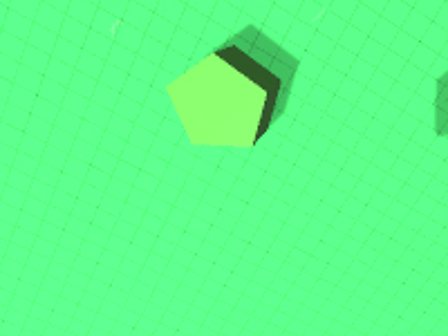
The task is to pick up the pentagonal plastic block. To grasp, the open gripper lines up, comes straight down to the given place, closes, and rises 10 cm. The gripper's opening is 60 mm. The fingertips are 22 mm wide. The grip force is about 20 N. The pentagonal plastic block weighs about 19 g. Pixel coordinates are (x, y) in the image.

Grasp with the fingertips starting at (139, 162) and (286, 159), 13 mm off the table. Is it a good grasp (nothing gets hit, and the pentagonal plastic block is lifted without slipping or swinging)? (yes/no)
no
